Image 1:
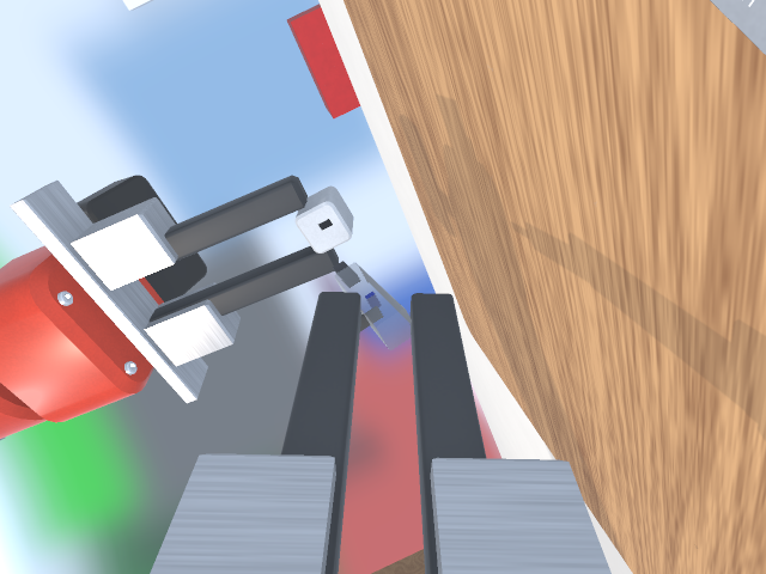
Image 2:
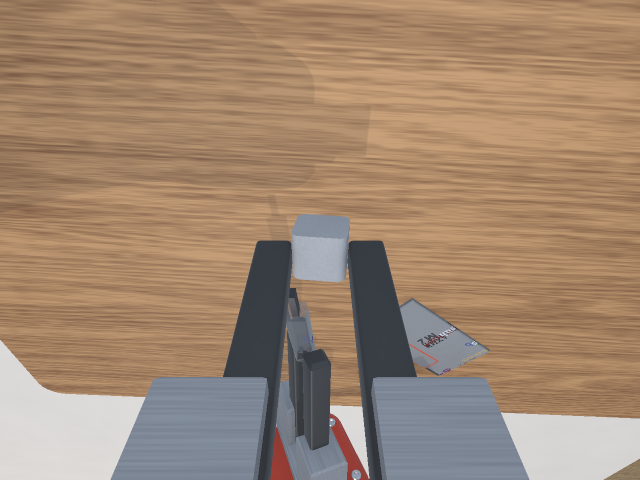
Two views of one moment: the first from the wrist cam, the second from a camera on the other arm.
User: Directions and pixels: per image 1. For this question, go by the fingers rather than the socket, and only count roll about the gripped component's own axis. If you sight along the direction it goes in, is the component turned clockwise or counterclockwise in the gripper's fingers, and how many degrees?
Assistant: Counterclockwise, 28 degrees
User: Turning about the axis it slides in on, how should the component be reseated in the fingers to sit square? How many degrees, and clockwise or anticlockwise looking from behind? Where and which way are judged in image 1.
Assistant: 28 degrees clockwise
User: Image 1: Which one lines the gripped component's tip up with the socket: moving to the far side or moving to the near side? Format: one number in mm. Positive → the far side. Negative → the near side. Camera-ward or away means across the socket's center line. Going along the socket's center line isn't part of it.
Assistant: -9.4
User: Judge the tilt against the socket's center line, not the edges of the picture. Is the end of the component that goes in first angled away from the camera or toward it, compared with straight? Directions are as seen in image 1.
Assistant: away
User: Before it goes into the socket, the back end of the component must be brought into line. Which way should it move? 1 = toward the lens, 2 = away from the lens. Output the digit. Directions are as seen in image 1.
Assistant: 2
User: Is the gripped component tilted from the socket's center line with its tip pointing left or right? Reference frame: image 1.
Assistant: Left
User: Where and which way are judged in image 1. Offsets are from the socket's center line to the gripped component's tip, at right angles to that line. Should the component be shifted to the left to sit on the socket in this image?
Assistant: Yes
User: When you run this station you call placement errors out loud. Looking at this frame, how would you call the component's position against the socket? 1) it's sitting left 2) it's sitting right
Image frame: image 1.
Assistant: 2
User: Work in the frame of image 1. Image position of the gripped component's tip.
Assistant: (339, 266)
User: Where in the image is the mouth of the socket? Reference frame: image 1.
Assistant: (325, 224)
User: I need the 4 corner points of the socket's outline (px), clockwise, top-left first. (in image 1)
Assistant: (317, 224), (329, 218), (333, 224), (321, 230)
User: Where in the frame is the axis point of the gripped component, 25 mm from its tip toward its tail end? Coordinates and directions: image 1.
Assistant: (361, 290)
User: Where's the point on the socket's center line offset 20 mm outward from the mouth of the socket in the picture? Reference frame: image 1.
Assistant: (319, 251)
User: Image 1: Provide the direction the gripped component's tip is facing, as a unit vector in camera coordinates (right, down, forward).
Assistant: [-0.35, -0.33, 0.88]
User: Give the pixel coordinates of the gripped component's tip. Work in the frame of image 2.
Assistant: (291, 292)
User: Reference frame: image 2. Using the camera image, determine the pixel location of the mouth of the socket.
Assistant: (325, 266)
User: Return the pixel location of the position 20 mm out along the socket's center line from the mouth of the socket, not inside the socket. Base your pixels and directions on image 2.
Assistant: (324, 313)
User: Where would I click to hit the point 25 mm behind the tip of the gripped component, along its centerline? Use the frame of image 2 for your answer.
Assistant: (299, 324)
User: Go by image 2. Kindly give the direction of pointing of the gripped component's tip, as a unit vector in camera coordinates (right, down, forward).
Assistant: [-0.06, -0.63, -0.77]
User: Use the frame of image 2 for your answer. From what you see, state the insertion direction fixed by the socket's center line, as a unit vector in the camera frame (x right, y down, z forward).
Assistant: [0.01, -0.88, -0.47]
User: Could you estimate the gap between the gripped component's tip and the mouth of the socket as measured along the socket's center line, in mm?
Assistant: 11.8 mm
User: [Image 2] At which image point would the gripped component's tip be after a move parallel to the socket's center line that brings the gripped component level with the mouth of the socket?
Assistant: (290, 264)
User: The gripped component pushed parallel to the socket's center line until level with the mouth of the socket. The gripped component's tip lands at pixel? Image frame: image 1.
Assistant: (341, 250)
